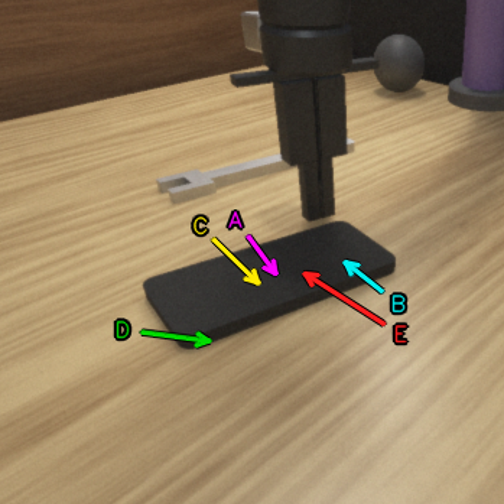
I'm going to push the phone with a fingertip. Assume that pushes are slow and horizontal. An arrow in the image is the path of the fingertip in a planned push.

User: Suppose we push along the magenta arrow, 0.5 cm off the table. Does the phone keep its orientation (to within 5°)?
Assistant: Yes.
